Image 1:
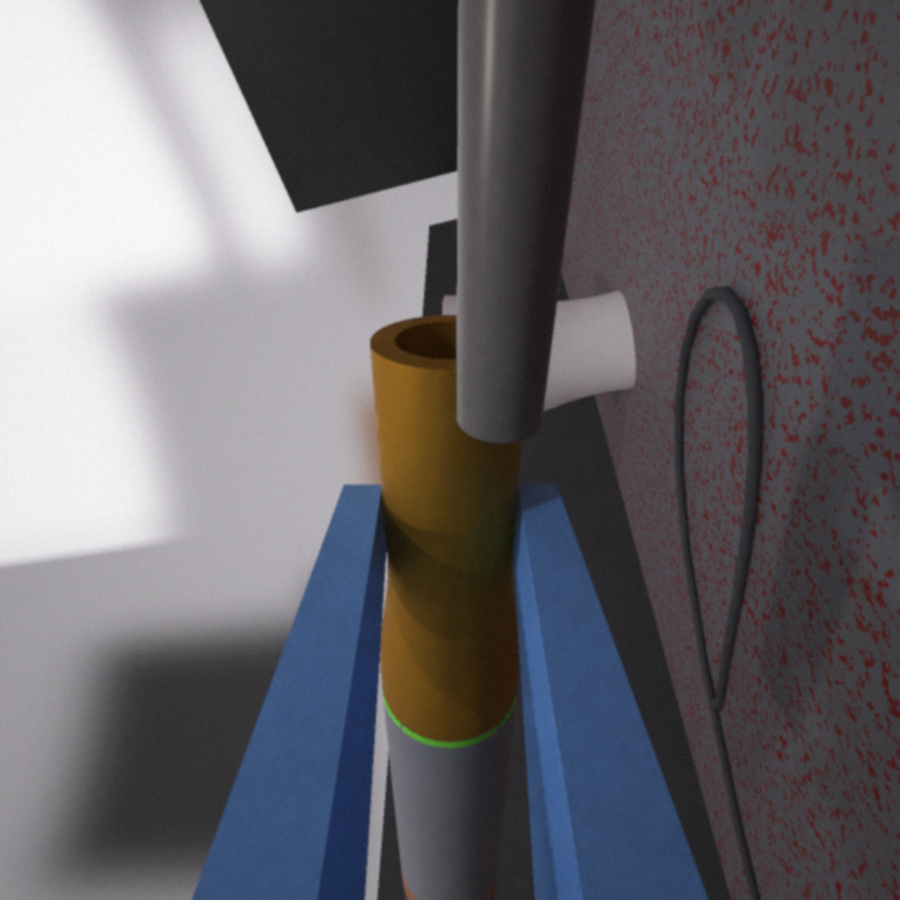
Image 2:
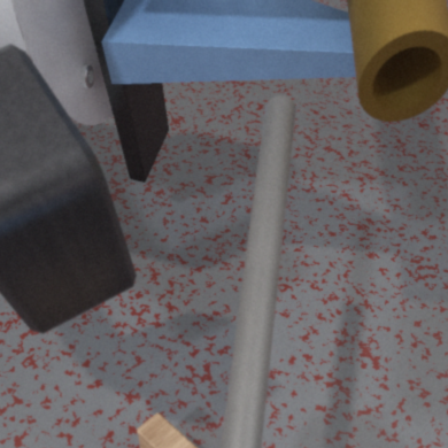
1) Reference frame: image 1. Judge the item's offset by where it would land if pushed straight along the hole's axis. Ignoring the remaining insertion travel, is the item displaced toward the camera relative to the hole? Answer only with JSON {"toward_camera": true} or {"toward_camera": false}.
{"toward_camera": true}

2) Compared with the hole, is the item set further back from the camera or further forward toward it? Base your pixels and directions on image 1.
Further forward

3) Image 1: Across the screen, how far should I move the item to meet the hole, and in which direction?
4.5 mm to the left

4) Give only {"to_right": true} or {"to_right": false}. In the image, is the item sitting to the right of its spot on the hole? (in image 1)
{"to_right": true}

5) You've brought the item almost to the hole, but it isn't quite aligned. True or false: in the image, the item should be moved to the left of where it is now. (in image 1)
True

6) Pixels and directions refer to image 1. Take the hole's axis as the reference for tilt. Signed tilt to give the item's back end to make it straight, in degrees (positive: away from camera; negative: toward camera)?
+7°
